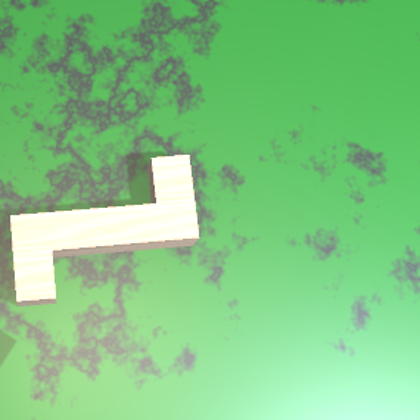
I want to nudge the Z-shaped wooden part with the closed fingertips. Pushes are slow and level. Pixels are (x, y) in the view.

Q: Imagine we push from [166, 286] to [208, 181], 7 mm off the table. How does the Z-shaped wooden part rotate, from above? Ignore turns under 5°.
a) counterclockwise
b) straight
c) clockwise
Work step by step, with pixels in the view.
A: In the view, it goes mostly up.
The center of mass is at [103, 231].
The push's line passes right of the center of mass.
Pushing up, right of the center of mass, turns it counterclockwise.
Answer: a
